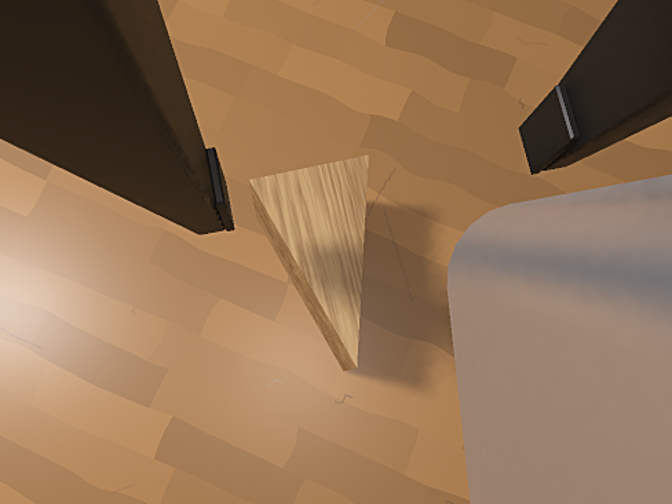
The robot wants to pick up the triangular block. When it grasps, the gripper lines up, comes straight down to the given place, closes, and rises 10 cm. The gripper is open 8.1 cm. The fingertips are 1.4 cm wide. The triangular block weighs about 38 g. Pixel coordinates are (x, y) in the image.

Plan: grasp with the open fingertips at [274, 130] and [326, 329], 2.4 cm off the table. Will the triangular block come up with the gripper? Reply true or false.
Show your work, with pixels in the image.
Way in: a finger hits the triangular block at [334, 328].
Answer: false
